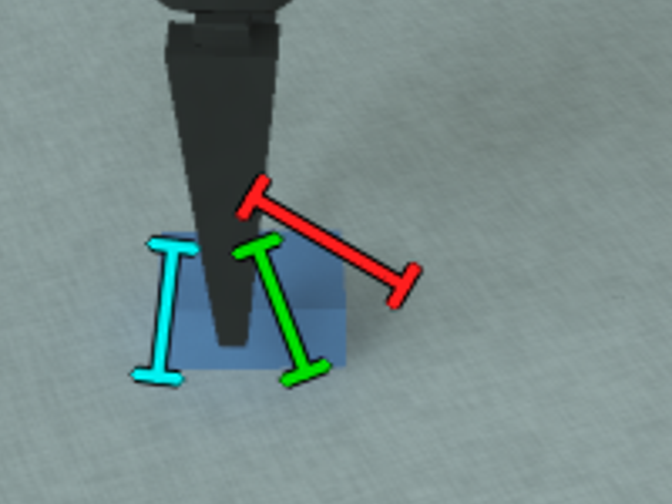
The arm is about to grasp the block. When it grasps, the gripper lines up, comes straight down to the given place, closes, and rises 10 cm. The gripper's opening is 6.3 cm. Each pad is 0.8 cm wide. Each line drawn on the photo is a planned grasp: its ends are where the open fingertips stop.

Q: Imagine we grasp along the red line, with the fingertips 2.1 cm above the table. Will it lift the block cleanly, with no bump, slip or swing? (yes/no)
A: no
